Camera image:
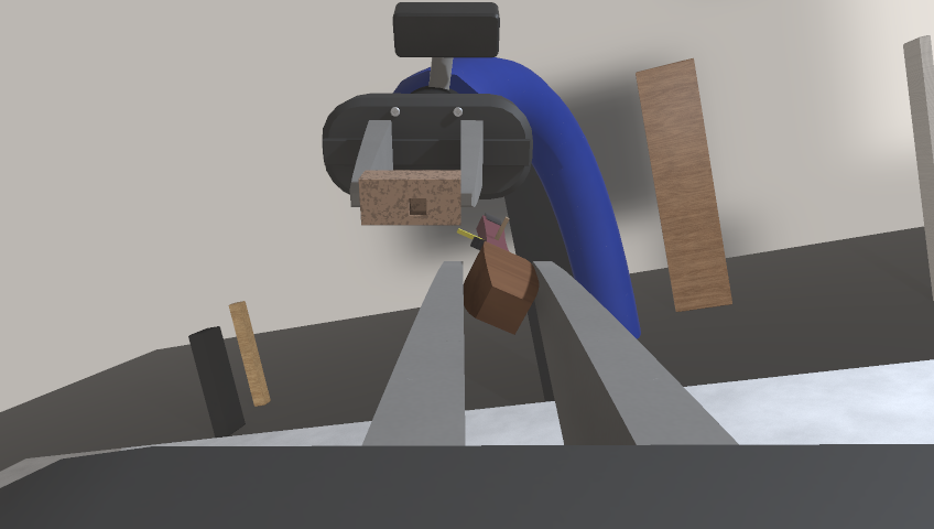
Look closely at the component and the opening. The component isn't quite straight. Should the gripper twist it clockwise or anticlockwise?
anticlockwise

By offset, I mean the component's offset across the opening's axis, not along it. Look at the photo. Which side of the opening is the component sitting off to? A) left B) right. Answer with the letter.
B

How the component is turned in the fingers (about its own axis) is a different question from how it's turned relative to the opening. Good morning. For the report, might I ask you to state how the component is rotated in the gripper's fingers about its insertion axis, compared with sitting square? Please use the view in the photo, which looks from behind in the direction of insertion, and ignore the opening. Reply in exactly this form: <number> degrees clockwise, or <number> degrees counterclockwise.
25 degrees clockwise

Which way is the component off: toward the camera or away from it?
Away from the camera, 1 mm.

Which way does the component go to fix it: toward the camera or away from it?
Toward the camera, 1 mm.
